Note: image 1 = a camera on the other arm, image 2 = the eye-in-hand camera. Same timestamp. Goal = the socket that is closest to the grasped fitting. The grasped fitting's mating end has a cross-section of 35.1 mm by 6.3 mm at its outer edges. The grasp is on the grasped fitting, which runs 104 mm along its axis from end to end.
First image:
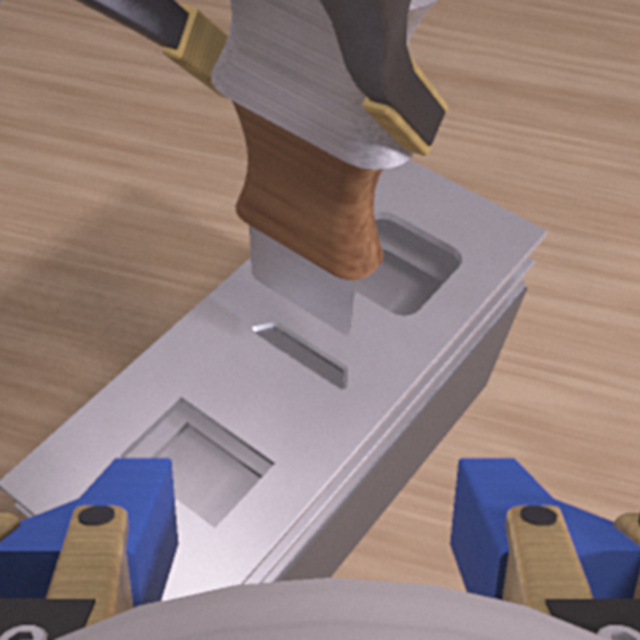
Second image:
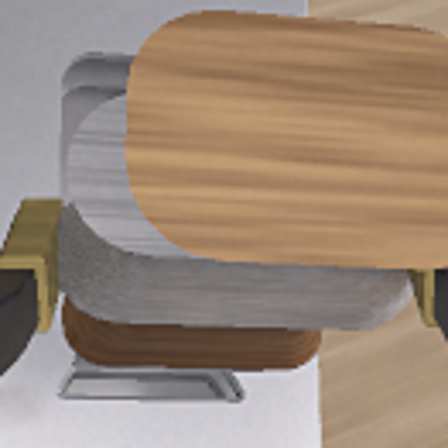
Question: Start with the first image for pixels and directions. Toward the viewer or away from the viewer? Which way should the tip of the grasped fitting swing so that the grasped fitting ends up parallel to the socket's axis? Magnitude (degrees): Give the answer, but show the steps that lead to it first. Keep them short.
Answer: Tip at x=305, y=300
50 mm back along its center line: x=310, y=149
If it were straight, that would be at x=310, y=149
The difference has a component of 0.2 px toward the viewer
At about 2.98 px/mm, that's 0.2 / 2.98 = 0.1 mm
Its rear end leans asin(0.1 / 50) = 0° that way
Answer: 0°
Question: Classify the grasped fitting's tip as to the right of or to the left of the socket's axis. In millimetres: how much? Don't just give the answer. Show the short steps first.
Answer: Tip at x=305, y=300, socket at x=303, y=352
Gap along the axis ≈ 24.0 mm
Pushed straight in, it lands at x=303, y=352
Its miss has a component of 0.1 px to the right
Scale that way ≈ 3.17 px/mm
Offset = 0.1 / 3.17 = 0.0 mm
Answer: 0.0 mm
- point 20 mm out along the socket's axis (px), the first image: x=304, y=309
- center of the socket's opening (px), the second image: x=152, y=379
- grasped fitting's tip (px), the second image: x=170, y=353
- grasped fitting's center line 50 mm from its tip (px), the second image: x=223, y=278
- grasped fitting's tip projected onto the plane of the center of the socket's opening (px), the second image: x=152, y=379
